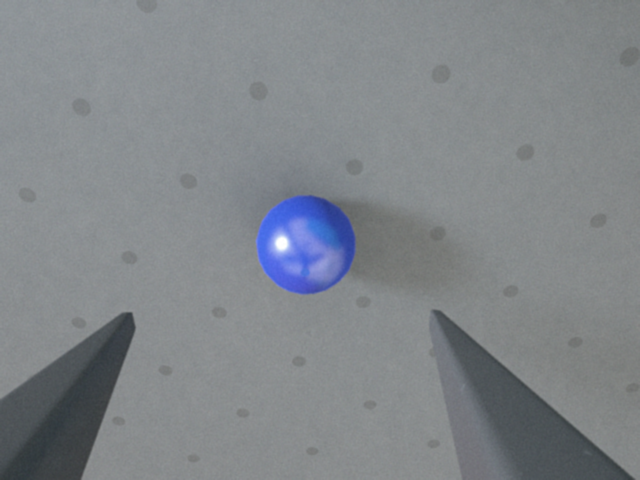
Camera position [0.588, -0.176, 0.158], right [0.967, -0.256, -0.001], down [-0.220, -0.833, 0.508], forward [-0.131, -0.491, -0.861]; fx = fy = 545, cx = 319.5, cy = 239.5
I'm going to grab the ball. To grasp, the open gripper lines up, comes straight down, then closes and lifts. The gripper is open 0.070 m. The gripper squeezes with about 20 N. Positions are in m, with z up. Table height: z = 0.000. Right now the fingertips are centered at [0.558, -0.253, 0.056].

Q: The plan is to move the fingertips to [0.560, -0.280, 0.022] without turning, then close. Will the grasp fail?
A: Yes

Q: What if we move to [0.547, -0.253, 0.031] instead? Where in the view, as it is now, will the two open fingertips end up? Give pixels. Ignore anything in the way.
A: [125, 271] and [376, 269]

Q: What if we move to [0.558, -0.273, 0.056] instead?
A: [167, 379] and [441, 377]

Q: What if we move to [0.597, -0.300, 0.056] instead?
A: [340, 422] and [600, 421]
